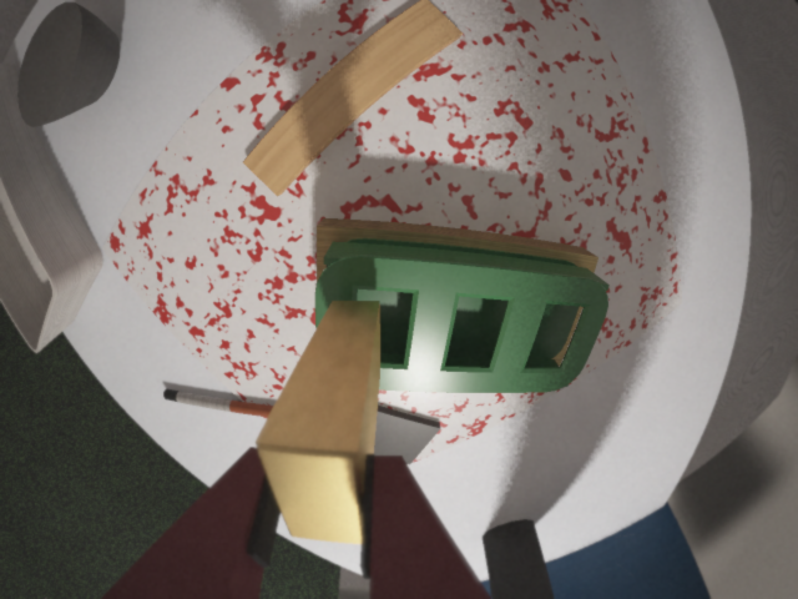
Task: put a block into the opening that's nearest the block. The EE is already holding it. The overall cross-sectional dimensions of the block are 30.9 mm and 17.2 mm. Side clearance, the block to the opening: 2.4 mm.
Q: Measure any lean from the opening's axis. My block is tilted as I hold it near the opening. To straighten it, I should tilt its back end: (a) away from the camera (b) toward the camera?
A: a
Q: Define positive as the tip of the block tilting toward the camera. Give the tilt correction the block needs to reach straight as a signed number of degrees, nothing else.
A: 8
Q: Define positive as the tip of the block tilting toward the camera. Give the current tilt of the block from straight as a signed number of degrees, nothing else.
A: -8
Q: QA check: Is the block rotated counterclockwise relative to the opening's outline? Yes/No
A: Yes
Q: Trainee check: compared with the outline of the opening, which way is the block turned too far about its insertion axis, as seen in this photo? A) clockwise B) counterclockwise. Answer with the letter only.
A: B
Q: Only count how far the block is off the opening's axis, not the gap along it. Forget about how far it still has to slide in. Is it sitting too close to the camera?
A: Yes
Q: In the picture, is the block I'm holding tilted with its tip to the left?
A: No
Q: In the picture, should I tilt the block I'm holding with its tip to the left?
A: Yes
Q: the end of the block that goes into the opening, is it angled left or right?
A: right
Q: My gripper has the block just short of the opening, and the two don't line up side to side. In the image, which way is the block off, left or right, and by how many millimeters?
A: Left, 9.5 mm
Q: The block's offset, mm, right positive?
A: -9.5 mm
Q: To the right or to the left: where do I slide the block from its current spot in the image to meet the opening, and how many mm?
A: To the right, 9.5 mm
